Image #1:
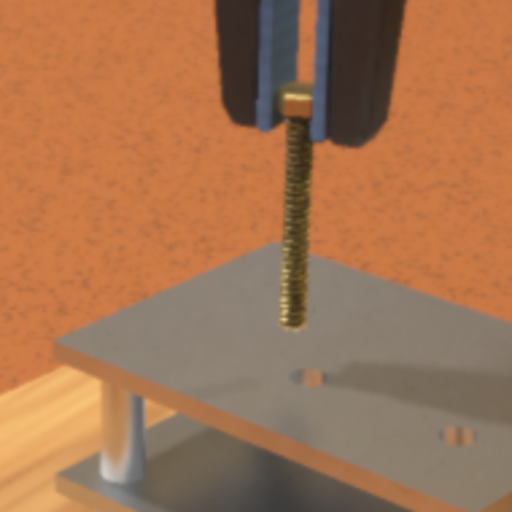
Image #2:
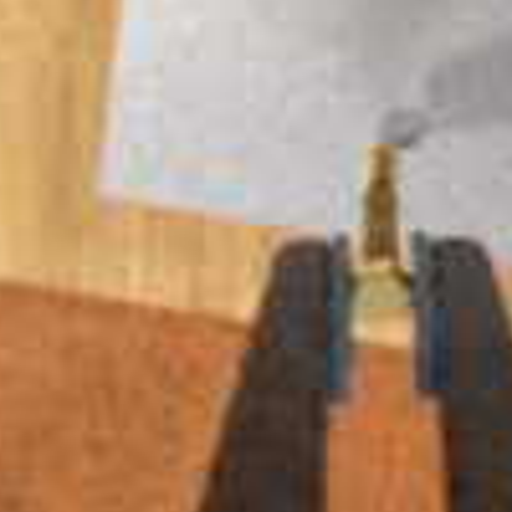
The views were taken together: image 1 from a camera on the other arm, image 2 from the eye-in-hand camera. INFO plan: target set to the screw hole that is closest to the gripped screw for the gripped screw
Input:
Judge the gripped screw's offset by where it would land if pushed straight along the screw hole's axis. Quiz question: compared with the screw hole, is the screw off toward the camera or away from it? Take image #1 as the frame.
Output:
Away from it
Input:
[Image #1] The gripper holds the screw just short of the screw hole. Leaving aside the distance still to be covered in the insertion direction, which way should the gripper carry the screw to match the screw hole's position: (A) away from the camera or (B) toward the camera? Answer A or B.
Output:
B
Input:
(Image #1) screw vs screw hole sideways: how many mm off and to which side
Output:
1.9 mm, left
